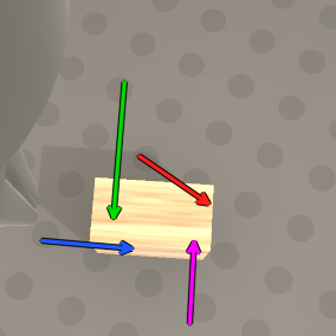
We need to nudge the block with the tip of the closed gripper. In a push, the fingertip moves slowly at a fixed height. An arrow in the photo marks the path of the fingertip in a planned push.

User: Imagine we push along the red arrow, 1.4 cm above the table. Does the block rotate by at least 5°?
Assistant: Yes.
